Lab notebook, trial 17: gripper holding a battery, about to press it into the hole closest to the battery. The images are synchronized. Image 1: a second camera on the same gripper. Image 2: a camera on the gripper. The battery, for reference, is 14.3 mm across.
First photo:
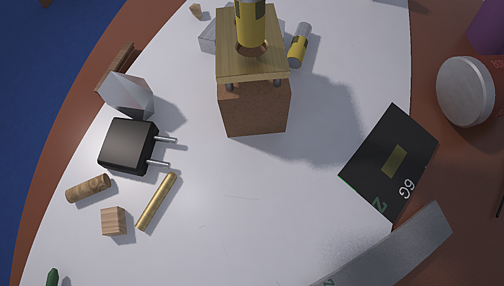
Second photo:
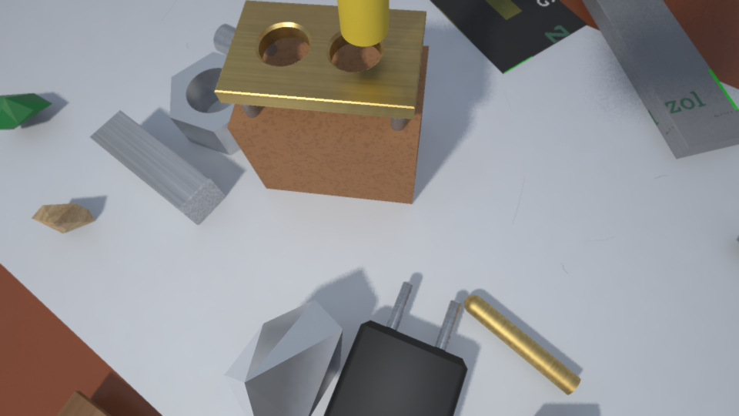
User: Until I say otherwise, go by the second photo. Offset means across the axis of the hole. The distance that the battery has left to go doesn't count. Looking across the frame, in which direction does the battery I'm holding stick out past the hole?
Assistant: To the right.
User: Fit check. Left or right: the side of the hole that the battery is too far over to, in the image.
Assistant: Right
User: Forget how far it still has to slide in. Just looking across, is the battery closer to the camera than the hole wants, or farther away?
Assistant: closer
